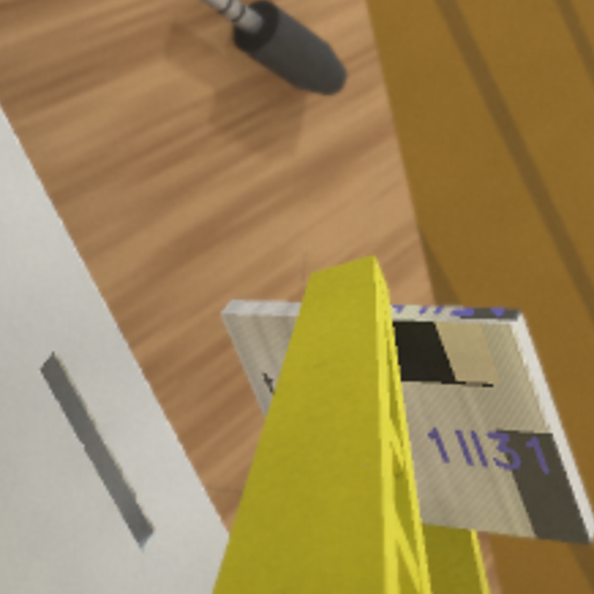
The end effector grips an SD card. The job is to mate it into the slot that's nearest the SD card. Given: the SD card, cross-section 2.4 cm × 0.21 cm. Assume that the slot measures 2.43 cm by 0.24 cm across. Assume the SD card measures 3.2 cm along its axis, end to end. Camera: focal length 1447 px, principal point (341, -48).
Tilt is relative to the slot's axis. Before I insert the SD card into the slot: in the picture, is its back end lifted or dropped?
Dropped
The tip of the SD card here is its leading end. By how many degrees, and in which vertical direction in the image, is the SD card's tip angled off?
2° up
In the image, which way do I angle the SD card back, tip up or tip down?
Tip down
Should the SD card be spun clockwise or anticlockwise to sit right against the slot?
anticlockwise
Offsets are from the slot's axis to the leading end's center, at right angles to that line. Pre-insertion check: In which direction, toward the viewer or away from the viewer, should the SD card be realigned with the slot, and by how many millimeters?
Toward the viewer, 5.2 mm
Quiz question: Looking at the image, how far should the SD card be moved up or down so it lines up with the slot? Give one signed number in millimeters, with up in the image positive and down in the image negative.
-5.3 mm
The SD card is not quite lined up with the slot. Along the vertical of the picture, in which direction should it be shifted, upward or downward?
Downward
